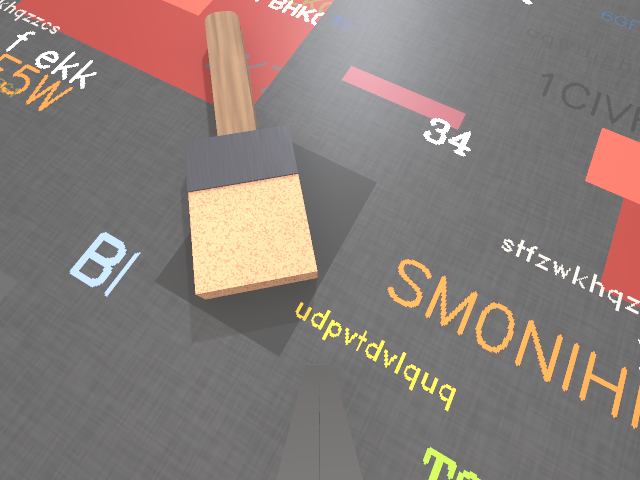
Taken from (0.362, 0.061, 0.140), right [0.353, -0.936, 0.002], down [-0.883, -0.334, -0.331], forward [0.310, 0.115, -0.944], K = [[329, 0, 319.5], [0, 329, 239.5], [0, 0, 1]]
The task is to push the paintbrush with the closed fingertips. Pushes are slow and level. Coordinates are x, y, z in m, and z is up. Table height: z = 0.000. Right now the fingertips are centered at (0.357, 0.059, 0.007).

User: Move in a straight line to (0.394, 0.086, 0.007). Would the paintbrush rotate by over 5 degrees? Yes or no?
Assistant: No
